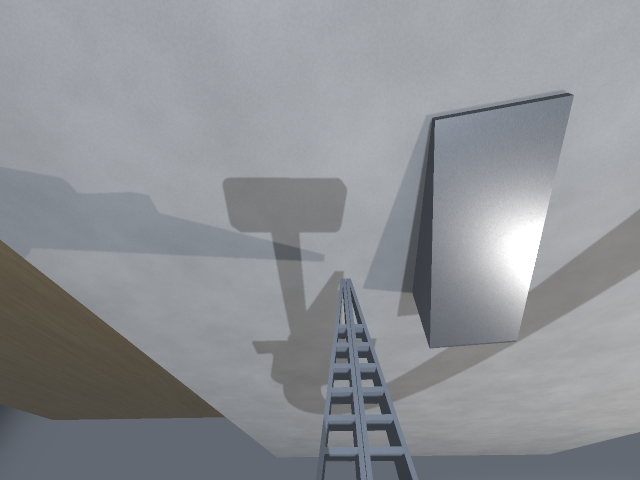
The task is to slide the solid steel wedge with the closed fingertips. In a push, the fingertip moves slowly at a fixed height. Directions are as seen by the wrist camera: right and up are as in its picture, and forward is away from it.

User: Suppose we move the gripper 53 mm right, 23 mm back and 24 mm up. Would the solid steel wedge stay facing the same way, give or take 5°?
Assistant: No

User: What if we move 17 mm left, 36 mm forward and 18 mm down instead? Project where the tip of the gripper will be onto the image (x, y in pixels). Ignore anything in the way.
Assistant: [316, 299]

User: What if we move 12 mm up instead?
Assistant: [345, 260]

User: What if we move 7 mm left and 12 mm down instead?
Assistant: [332, 302]

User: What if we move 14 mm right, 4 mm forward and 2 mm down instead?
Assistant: [368, 284]
